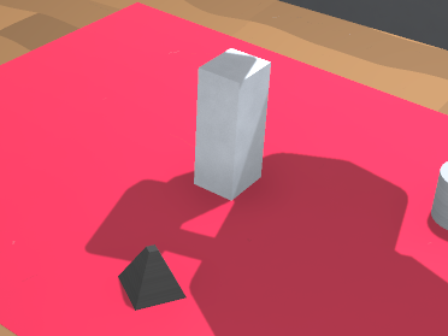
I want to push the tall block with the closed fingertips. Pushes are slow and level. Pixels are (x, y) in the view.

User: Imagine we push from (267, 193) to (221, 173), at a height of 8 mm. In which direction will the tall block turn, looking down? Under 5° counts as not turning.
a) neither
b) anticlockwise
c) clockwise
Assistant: c
